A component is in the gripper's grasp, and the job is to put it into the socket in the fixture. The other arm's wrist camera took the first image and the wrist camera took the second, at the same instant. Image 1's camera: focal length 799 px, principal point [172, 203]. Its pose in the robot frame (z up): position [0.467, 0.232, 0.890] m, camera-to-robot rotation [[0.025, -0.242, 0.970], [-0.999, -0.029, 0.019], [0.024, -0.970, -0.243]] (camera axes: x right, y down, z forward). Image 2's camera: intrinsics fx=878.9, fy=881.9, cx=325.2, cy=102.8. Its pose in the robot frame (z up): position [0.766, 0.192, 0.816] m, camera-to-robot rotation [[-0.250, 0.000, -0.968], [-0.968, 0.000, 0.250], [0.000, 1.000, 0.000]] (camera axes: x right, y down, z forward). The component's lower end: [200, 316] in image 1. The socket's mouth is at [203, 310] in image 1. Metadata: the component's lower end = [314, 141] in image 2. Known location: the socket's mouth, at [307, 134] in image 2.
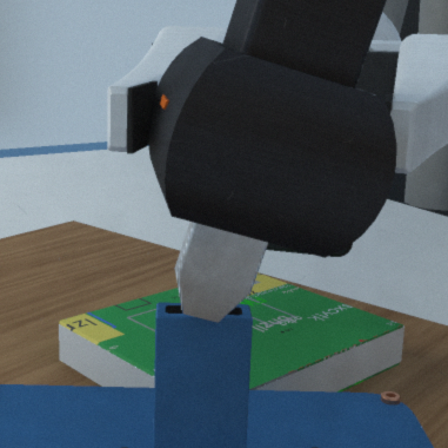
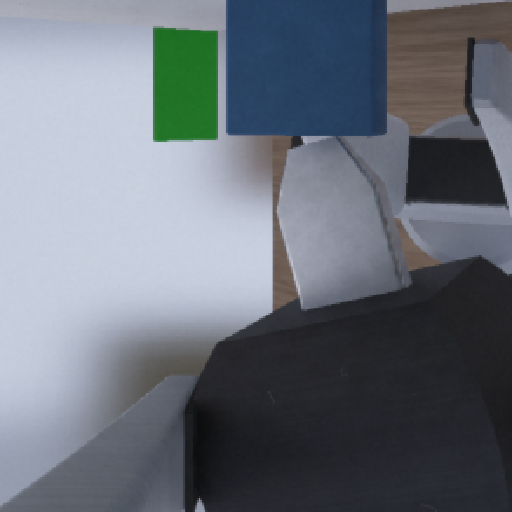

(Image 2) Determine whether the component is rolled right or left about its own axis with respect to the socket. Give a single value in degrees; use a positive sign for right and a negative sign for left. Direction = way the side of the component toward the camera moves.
-7
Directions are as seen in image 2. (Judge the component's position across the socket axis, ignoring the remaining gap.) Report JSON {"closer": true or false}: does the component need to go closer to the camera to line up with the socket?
{"closer": true}
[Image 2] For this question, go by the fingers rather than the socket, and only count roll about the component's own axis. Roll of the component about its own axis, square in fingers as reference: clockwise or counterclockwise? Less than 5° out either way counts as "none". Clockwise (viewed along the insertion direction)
Counterclockwise
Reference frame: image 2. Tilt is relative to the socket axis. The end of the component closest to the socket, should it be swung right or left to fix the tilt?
It should be swung right.
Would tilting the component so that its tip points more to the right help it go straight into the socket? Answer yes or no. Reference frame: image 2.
yes
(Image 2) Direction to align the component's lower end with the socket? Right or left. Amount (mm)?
Left, 1.1 mm
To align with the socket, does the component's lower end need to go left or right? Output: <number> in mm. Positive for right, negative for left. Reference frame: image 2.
-1.1
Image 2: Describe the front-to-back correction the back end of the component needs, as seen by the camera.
Leaning away from the camera
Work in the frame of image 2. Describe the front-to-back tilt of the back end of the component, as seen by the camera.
Leaning toward the camera
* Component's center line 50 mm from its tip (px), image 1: [273, 102]
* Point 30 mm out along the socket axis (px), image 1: [208, 184]
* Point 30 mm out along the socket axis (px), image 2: [307, 339]
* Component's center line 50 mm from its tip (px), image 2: [401, 462]
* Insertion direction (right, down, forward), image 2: [0.00, -1.00, 0.00]
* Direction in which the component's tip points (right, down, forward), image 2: [-0.26, -0.96, 0.08]
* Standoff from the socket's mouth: 1.3 mm
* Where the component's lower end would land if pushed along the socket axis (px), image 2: [314, 133]
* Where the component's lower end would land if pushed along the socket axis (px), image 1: [200, 321]
